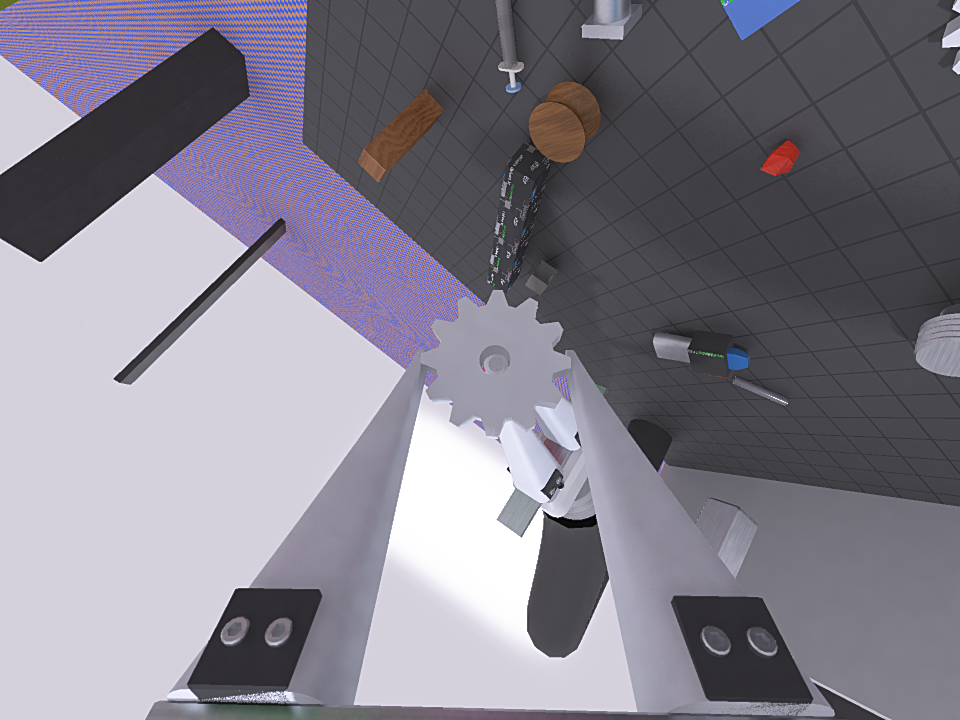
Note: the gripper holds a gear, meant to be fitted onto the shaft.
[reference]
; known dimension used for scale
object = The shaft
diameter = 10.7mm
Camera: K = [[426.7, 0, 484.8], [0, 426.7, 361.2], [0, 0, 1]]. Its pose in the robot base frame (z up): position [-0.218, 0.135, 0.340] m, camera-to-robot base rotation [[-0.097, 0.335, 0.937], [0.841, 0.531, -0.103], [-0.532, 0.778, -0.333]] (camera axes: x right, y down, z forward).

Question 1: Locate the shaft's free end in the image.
(496, 364)
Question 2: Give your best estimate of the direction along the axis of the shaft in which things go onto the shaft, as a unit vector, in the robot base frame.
[0.97, 0.00, -0.25]
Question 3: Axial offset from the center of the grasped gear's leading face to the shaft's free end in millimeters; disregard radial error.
Can't tell exactly from nearly end-on: roughly 0 to 16 mm. A look from the side would help.
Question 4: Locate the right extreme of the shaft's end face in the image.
(503, 364)
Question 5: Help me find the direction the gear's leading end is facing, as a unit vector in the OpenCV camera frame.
[0.07, 0.25, 0.97]
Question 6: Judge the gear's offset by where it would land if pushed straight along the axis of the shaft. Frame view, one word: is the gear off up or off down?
down
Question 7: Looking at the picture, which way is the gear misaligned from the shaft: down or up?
Down
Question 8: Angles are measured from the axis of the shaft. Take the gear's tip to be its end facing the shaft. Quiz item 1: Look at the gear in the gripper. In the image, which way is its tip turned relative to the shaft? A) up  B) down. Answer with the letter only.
B
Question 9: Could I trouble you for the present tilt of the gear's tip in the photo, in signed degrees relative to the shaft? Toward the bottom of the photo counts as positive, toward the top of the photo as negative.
+7°
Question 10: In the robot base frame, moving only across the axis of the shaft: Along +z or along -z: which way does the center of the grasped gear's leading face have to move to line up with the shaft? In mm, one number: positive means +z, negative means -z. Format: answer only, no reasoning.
-2
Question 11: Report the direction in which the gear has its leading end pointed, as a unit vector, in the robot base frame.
[0.98, 0.09, -0.17]
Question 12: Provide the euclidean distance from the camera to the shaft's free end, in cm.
18.3 cm
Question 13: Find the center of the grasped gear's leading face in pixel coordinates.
(496, 368)
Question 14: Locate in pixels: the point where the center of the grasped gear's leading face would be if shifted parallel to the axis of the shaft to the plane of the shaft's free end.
(496, 369)
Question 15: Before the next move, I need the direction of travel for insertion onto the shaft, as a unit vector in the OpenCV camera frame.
[0.04, 0.13, 0.99]
